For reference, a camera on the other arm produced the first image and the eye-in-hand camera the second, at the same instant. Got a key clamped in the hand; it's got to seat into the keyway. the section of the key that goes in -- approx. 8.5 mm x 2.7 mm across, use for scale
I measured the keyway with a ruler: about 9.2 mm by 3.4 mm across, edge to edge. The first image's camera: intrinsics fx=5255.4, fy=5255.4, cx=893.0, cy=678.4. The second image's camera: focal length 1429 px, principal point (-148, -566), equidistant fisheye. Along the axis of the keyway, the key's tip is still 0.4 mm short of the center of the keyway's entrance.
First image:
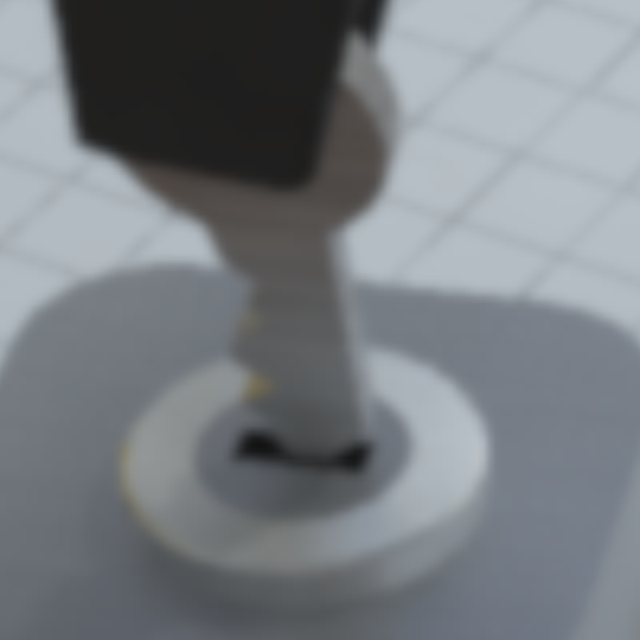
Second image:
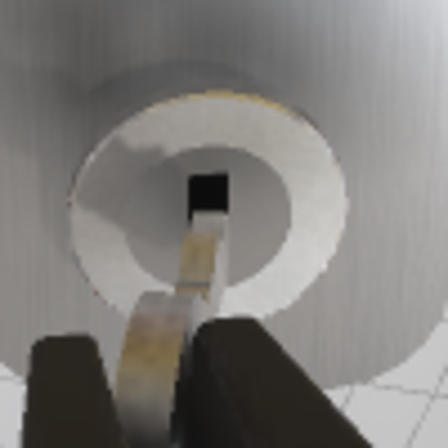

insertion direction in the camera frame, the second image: [0.17, 0.09, 0.98]
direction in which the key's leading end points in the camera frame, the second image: [0.35, 0.08, 0.94]
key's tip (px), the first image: (314, 442)
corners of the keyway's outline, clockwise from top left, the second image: (189, 174), (228, 172), (226, 264), (187, 266)
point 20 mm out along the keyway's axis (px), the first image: (277, 206)
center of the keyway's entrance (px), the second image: (208, 220)
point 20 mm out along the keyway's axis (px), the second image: (223, 335)
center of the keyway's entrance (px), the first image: (303, 451)
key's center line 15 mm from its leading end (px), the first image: (283, 288)
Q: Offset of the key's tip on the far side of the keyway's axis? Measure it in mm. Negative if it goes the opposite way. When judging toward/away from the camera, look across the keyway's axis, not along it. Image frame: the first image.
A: 0
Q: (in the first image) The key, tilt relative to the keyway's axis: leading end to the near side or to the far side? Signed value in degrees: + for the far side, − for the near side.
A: 10
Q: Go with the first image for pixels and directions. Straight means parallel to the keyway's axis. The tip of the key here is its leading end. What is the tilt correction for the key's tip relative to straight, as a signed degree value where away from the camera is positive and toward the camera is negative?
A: -10°
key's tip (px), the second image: (214, 228)
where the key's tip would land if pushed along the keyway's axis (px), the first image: (314, 446)
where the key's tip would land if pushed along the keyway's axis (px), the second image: (214, 226)
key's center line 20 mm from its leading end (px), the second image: (181, 344)
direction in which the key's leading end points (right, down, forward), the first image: [0.04, 0.62, 0.78]
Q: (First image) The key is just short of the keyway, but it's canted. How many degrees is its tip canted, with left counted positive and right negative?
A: -3°
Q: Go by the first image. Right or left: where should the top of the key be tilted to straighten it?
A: right
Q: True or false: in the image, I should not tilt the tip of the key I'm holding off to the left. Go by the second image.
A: False
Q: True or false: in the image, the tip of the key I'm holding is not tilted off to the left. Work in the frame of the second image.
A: True
